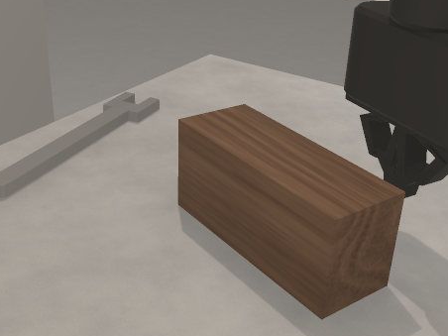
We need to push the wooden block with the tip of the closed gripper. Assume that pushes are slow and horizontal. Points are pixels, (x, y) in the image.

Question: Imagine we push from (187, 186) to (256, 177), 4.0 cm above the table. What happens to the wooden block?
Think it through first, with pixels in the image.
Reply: In the image, it goes mostly right.
The center of mass is at (278, 199). Projected to the push's height, it's at (279, 188).
The push's line passes above the center of mass.
Pushing right, above the center of mass, turns it clockwise.
Answer: It slides, and turns clockwise by about 5° (seen from above).
